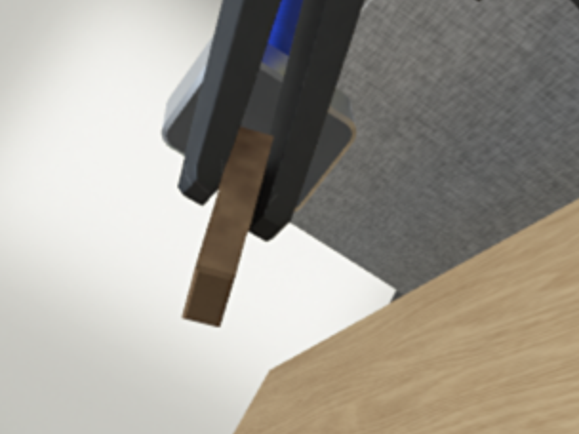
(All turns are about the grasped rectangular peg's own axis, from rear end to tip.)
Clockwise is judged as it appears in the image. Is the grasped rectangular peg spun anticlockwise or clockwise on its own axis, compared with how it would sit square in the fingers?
anticlockwise
